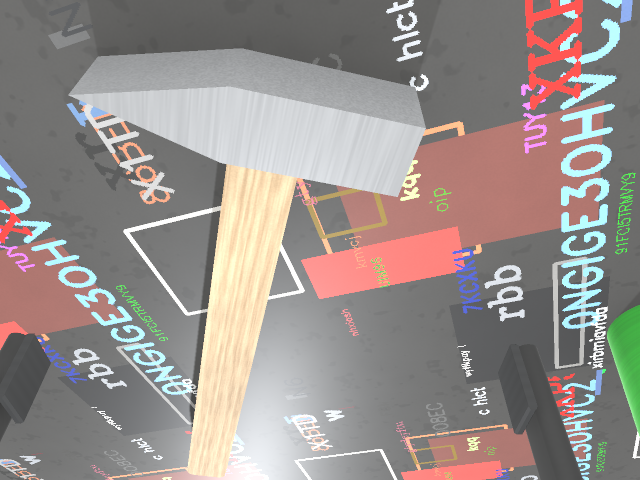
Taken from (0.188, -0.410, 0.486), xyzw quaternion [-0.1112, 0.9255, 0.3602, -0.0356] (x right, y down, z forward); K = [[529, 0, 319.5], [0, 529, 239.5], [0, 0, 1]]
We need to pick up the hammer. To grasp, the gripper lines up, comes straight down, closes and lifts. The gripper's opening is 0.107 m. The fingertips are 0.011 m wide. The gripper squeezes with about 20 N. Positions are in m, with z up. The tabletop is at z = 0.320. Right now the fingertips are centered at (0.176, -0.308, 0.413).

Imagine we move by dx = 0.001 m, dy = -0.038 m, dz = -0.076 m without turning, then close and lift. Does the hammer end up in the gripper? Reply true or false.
false
